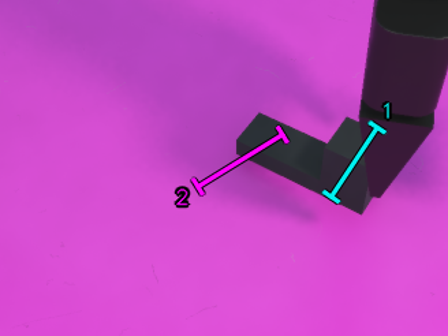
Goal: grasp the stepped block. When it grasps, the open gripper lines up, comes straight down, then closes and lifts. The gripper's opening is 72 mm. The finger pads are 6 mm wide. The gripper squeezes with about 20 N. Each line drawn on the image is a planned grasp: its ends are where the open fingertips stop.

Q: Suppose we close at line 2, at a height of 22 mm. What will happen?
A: The fingers miss it, and close on air.
